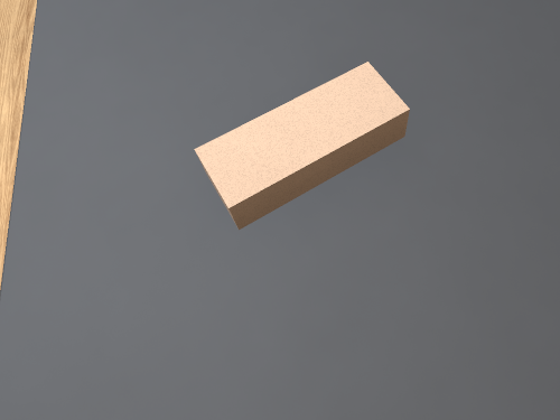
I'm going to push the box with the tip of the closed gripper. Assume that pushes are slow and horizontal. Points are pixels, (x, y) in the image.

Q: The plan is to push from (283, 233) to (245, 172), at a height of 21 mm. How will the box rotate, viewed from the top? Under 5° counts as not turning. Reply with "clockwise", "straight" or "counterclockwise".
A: clockwise
